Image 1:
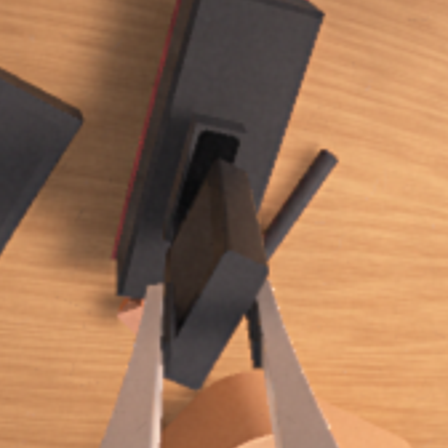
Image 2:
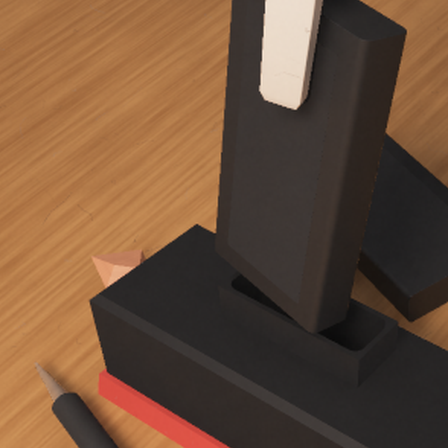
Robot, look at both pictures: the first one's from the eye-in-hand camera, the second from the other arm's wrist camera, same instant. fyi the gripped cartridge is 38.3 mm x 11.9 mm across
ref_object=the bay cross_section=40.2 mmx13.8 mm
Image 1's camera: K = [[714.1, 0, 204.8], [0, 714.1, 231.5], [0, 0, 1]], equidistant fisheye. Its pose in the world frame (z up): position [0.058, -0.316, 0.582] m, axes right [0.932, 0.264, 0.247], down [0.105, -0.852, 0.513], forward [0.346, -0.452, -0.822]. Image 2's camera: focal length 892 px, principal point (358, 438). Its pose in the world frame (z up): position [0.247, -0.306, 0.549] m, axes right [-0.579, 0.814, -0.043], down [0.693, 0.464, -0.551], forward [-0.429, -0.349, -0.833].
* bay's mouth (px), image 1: (204, 189)
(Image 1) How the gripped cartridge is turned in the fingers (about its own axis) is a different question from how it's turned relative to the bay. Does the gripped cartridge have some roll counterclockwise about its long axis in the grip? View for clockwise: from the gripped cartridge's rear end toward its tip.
no
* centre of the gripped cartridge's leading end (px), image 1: (205, 215)
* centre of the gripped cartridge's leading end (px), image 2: (279, 282)
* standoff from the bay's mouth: 4.3 mm
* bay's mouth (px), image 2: (307, 303)
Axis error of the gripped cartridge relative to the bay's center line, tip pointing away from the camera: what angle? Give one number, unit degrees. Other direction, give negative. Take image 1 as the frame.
7.4
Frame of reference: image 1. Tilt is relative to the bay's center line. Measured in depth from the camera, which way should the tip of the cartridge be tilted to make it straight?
Toward the camera
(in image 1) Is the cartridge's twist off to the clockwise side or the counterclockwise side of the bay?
clockwise
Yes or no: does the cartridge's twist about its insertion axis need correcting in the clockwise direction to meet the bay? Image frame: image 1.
No
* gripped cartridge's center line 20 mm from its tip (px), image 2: (288, 212)
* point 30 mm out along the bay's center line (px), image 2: (306, 200)
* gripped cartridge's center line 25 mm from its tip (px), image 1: (207, 248)
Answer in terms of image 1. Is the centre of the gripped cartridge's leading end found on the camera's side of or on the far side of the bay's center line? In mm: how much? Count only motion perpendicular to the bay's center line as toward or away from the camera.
7.3 mm to the far side
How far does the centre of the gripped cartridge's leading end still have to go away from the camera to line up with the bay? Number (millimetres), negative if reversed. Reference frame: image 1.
-7.3
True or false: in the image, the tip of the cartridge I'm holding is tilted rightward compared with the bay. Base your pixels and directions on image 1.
True
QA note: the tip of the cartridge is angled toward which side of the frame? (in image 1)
Right
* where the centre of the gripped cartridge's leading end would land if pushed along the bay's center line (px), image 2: (279, 296)
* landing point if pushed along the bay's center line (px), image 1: (204, 209)
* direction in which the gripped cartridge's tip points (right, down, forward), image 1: [-0.02, -0.40, 0.92]
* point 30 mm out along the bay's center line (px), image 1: (216, 235)
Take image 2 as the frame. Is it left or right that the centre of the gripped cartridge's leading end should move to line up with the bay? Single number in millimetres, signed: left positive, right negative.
-6.8
